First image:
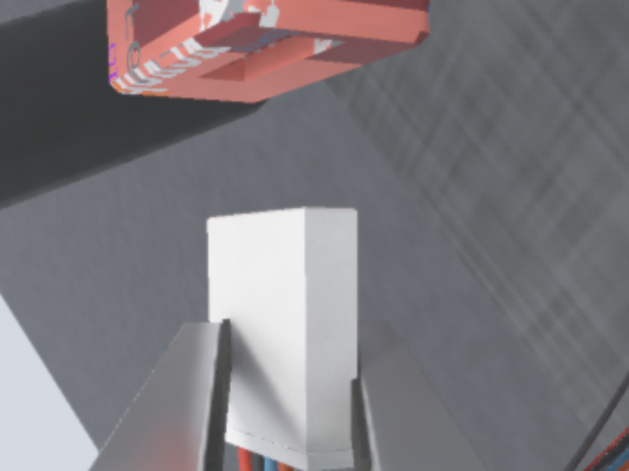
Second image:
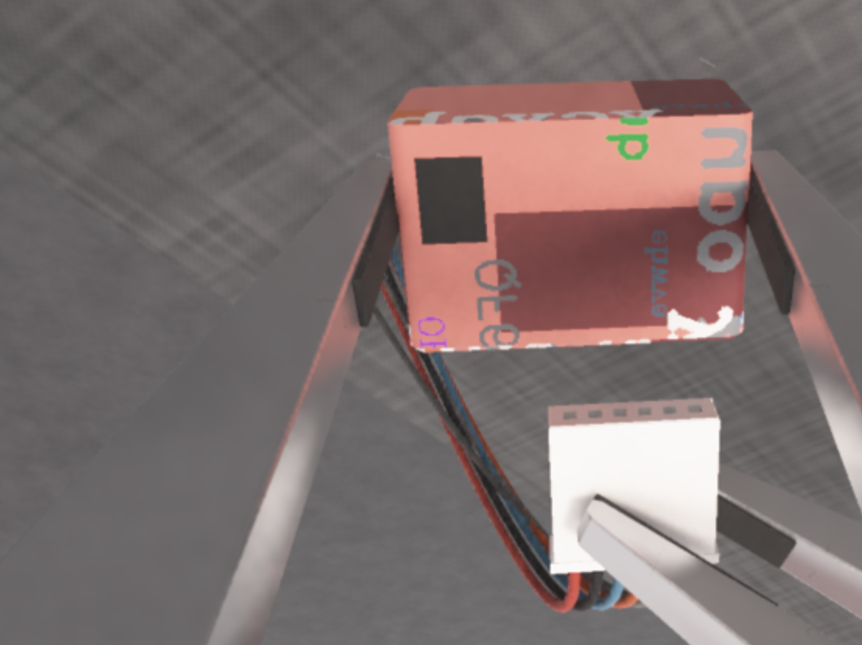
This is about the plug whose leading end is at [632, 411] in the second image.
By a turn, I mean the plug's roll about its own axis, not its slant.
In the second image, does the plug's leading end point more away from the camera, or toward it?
Toward
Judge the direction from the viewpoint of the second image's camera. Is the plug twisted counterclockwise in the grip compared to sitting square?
Yes
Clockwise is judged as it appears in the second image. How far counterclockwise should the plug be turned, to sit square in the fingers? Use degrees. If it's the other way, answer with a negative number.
-26.5
